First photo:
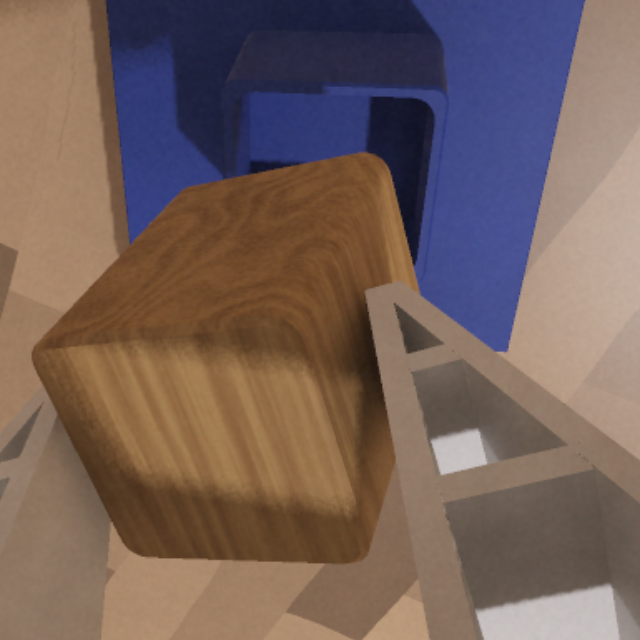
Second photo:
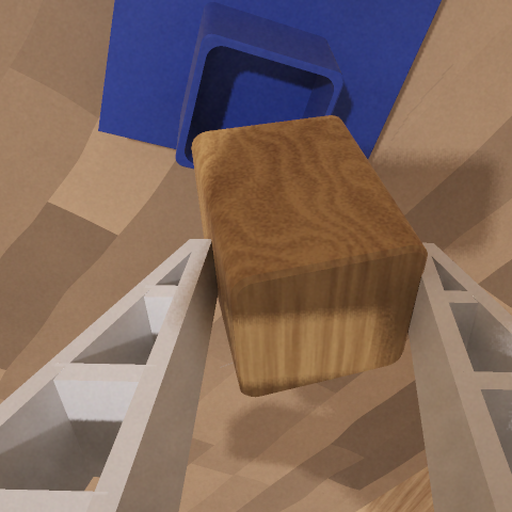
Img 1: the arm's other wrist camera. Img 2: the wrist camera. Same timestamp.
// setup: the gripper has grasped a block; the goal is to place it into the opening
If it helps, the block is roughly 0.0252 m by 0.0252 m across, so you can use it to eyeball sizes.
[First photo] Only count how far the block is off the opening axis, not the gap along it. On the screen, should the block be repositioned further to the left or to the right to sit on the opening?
It should be repositioned further to the right.

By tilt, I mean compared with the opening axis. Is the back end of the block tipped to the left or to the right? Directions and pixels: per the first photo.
left

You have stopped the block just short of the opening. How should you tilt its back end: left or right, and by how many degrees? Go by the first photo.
Right, 11°

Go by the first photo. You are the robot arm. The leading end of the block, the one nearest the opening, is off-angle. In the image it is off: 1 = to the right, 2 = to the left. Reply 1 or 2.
1

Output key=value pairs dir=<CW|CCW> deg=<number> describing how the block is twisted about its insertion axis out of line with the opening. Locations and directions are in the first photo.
dir=CCW deg=19

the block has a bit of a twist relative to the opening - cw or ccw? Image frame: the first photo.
ccw

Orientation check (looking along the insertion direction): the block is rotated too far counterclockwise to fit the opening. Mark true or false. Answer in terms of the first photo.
True
